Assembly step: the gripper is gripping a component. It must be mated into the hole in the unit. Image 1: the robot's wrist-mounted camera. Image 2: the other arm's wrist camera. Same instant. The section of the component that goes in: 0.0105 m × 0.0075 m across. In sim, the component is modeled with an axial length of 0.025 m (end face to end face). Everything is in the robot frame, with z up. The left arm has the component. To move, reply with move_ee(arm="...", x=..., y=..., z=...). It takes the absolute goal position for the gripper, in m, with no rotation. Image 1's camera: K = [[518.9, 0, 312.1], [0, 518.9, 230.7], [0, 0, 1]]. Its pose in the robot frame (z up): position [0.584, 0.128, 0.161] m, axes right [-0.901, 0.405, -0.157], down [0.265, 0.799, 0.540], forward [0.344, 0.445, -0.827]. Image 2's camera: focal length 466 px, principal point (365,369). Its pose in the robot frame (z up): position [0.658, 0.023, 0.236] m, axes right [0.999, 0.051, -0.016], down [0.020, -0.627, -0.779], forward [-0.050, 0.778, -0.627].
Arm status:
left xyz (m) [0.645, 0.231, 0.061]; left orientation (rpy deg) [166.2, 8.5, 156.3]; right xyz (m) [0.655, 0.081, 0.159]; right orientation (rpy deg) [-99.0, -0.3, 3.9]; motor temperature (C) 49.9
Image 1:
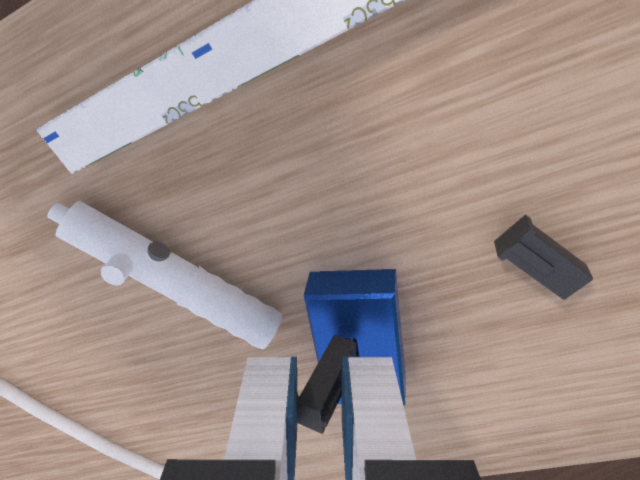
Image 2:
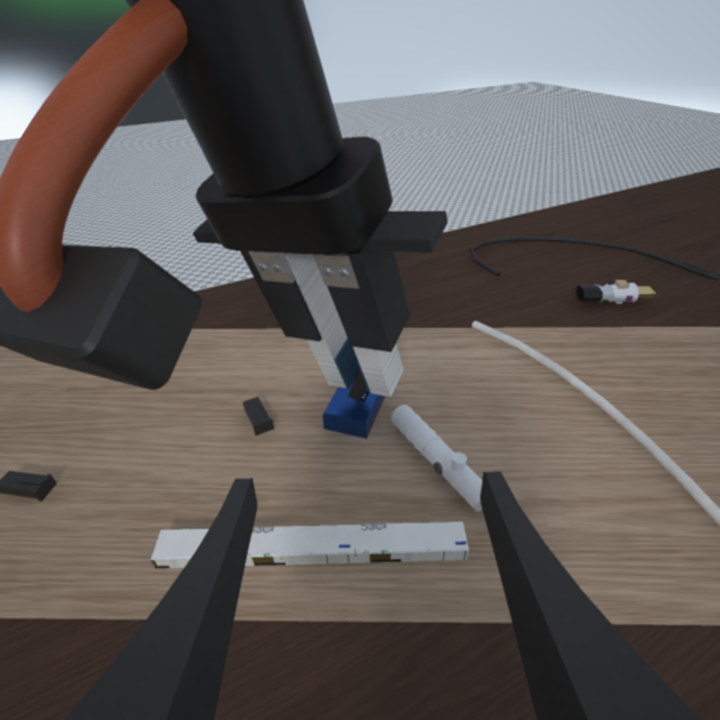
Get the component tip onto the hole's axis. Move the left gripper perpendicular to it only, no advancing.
move_ee(arm="left", x=0.648, y=0.237, z=0.061)
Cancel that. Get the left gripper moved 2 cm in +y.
move_ee(arm="left", x=0.645, y=0.251, z=0.061)
